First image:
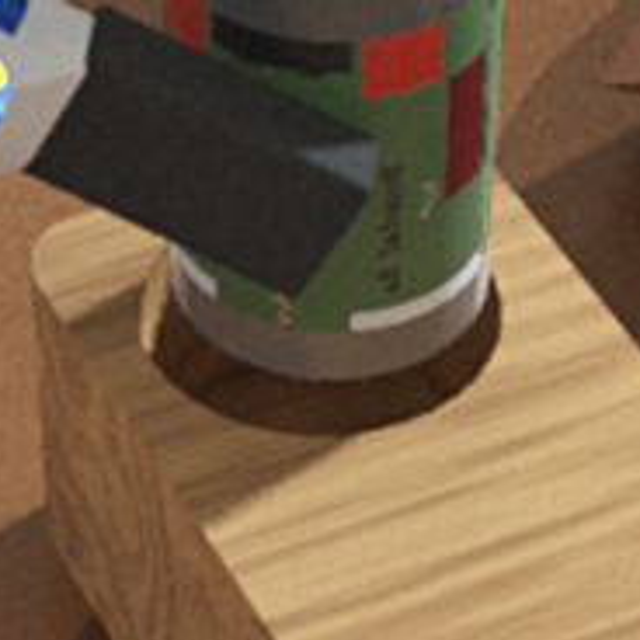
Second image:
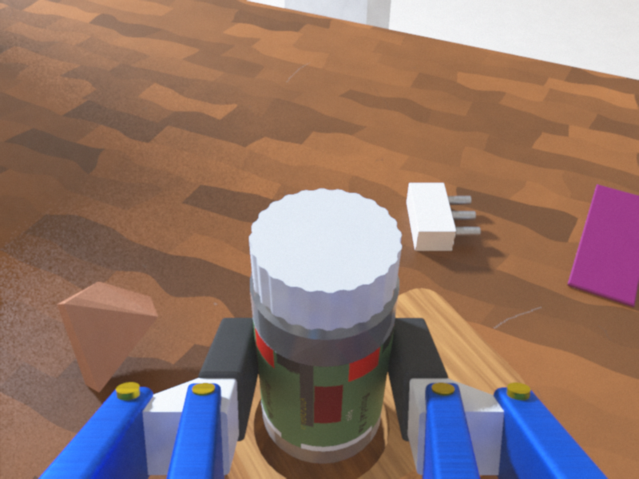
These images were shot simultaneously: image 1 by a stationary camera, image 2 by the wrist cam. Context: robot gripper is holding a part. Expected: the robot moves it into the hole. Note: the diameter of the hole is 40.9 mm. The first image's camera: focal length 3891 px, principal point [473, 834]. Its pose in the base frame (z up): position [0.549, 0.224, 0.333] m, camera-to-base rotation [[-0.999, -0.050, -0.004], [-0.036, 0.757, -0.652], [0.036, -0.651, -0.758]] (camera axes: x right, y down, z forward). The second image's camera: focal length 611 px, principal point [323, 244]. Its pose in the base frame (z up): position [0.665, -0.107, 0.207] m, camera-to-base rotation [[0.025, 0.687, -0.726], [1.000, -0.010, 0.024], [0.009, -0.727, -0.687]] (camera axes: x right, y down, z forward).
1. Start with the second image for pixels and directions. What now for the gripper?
It's lined up and straight, so guide it straight in.
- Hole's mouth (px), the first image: [320, 310]
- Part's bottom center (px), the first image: [329, 284]
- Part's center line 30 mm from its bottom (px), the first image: [331, 68]
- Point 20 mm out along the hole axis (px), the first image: [321, 170]
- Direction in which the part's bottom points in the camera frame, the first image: [-0.04, 0.65, 0.76]
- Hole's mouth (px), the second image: [321, 421]
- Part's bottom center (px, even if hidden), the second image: [321, 411]
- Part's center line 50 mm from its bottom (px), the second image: [324, 299]
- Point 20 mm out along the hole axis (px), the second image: [322, 383]
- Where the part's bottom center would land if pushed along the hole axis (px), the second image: [321, 418]
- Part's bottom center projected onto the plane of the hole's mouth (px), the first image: [329, 311]

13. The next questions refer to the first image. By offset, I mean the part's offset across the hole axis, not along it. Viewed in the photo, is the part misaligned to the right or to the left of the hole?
Right

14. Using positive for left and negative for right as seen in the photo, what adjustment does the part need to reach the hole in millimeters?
+1.0 mm
